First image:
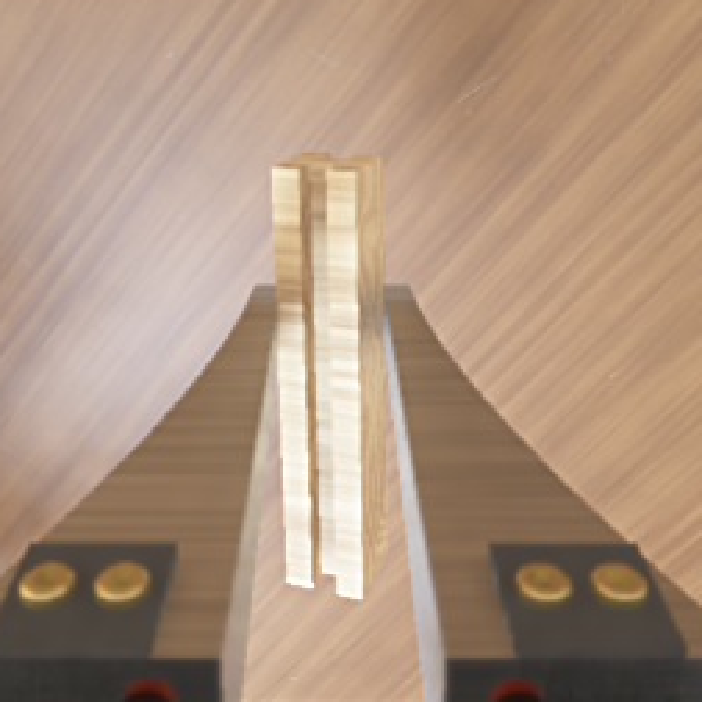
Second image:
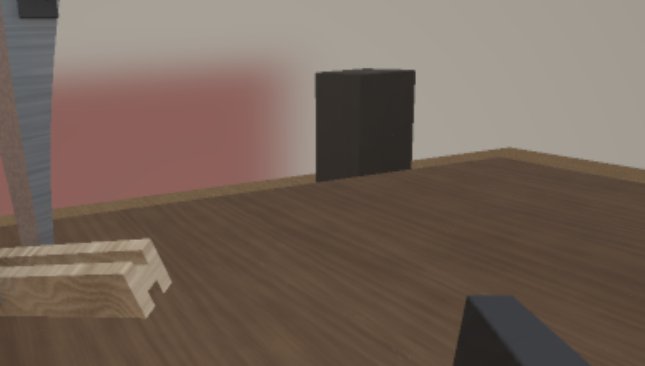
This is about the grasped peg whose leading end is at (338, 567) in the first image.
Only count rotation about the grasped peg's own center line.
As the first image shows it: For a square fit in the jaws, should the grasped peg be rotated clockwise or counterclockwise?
Counterclockwise
